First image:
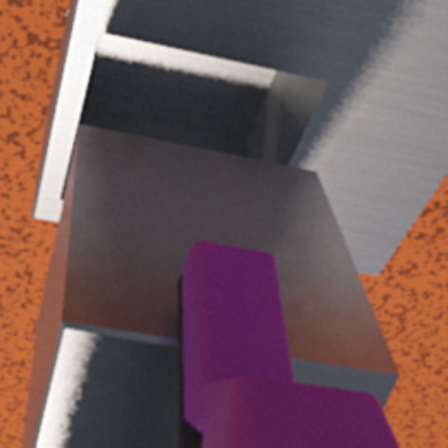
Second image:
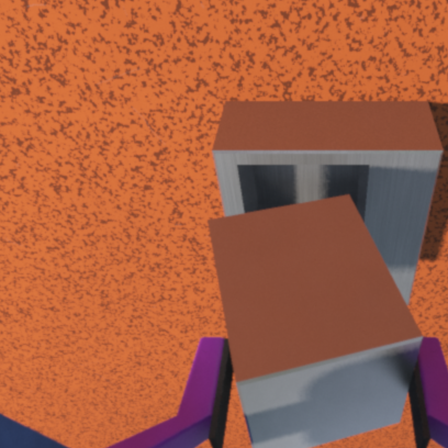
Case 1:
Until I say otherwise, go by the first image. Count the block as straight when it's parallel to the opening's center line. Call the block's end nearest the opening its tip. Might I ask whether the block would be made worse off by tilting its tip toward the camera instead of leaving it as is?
No

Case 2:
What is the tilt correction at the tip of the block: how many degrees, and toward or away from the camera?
15° toward the camera

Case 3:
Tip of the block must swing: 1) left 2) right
2

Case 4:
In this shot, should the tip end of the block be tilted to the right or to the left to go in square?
It should be tilted to the right.

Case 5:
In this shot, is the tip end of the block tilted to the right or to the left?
It's tilted to the left.

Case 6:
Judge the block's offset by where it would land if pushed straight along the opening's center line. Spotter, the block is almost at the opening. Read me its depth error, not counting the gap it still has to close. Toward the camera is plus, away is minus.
-5.9 mm

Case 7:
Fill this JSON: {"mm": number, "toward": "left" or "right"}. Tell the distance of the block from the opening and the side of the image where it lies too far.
{"mm": 2.9, "toward": "left"}

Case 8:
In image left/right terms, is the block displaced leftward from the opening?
Yes
